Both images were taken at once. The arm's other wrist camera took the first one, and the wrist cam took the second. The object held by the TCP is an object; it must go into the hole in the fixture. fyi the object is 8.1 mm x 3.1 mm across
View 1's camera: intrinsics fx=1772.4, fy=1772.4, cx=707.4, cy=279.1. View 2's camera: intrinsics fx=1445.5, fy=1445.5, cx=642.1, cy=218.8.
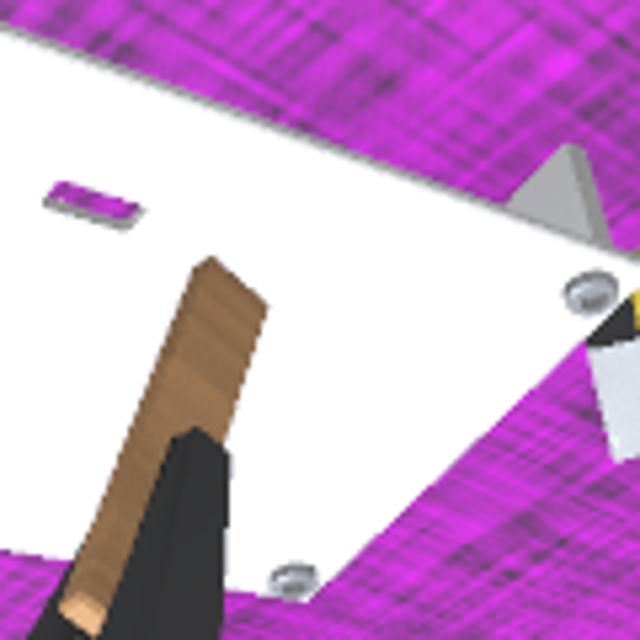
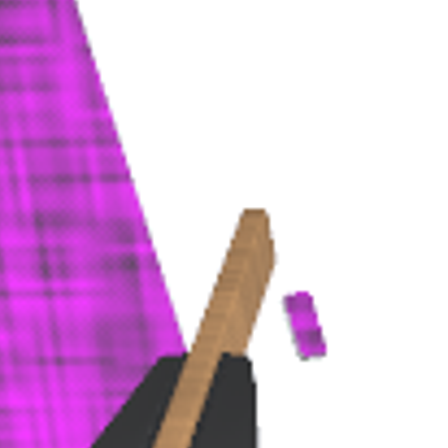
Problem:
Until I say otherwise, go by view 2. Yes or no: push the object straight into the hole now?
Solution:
No. Tilt the object's back end 2° to the left and 21° toward the top of the picture, pivoting on its tip. Turn it 13° anticlockwise, as seen from its back end. Move the object 3.1 mm to the right and 13.8 mm toward the bottom of the picture. Then push it straight in.

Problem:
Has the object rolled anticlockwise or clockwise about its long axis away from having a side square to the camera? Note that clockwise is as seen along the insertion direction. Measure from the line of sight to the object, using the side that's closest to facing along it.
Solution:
anticlockwise
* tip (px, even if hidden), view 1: [231, 285]
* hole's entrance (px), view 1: [94, 206]
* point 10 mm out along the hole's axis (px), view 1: [98, 286]
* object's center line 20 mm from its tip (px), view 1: [183, 418]
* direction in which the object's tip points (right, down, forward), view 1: [0.00, -0.60, 0.80]
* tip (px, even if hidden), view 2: [260, 233]
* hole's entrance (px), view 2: [304, 326]
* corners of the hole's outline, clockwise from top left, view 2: [278, 295], [310, 289], [329, 356], [298, 362]
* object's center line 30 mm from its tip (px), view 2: [199, 406]
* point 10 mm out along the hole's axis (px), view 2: [281, 354]
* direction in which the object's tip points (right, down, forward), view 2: [0.00, -0.60, 0.80]
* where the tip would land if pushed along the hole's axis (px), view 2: [272, 222]
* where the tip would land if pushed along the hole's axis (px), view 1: [227, 247]

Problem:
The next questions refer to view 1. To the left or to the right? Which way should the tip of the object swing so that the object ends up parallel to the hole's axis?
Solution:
left

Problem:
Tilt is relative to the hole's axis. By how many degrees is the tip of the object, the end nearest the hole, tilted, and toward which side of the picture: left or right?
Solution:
16° to the right
